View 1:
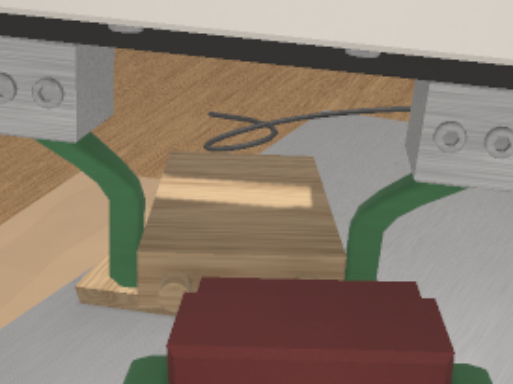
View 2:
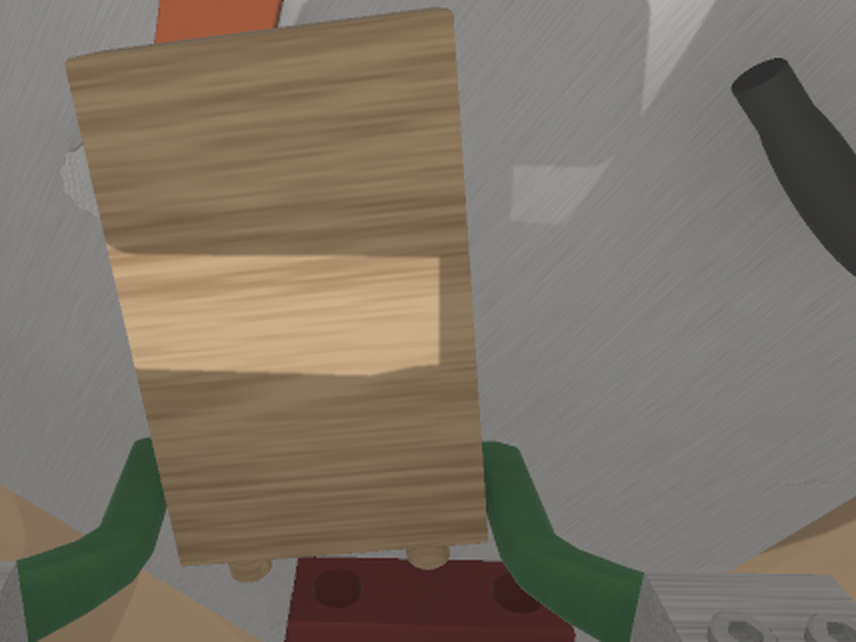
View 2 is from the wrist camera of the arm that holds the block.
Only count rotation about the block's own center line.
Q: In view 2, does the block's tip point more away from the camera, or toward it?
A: away
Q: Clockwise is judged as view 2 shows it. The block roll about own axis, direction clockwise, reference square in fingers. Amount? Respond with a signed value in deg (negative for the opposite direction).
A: 2
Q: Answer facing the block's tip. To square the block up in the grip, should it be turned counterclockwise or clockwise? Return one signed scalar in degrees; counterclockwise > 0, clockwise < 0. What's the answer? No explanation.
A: -2
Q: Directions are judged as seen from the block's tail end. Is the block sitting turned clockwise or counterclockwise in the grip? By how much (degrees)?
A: clockwise, 2°
